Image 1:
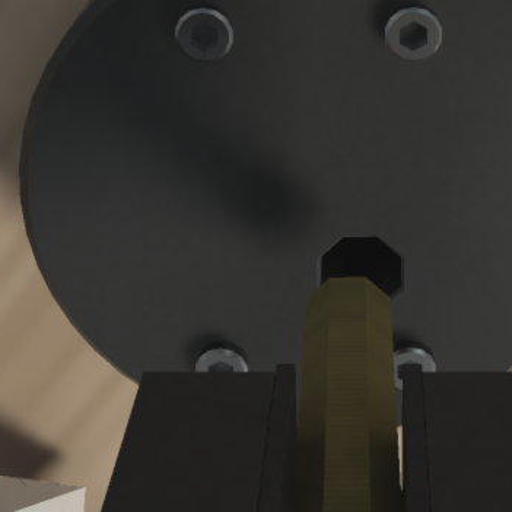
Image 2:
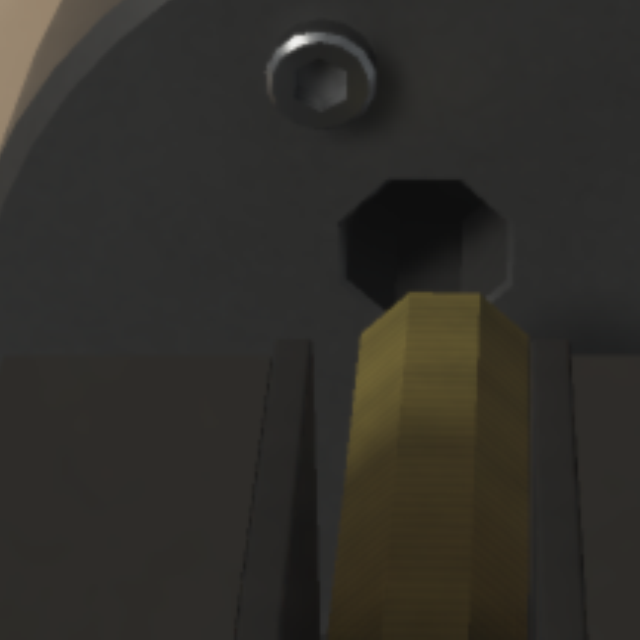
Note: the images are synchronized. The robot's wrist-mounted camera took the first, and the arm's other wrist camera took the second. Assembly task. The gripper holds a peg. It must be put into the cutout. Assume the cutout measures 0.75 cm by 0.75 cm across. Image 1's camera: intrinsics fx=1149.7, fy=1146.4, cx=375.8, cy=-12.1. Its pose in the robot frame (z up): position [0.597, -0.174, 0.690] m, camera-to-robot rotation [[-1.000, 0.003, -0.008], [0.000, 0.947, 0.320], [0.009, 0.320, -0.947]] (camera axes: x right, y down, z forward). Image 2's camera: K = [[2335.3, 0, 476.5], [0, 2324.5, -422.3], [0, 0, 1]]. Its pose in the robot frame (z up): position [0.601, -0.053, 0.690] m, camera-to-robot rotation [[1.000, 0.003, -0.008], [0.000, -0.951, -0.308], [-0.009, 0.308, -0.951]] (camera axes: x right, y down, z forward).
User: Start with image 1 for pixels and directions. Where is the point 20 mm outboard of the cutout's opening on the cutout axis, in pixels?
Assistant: (359, 421)
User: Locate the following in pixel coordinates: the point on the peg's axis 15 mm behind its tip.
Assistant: (347, 435)
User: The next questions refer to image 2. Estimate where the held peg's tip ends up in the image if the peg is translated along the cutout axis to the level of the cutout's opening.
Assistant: (448, 266)
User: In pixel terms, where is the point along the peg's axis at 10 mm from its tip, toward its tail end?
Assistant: (436, 524)
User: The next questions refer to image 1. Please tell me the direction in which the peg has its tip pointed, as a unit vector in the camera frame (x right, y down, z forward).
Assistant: [-0.02, -0.33, 0.94]
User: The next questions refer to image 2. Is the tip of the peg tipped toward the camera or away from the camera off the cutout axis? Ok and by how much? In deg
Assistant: 0.5° away
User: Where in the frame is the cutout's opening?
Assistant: (426, 253)
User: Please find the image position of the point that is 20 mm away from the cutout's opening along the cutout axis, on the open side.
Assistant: (410, 562)
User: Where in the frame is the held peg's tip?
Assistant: (445, 364)
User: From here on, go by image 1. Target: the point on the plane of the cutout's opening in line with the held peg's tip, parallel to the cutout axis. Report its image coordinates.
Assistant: (349, 267)
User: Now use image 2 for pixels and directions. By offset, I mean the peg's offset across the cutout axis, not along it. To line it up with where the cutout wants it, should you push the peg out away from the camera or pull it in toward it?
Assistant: Pull in
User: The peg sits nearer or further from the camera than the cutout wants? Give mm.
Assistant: Further, 0.6 mm.
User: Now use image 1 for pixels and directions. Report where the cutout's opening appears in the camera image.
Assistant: (360, 273)
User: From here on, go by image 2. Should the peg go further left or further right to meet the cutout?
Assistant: left
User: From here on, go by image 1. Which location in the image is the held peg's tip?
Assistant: (348, 313)
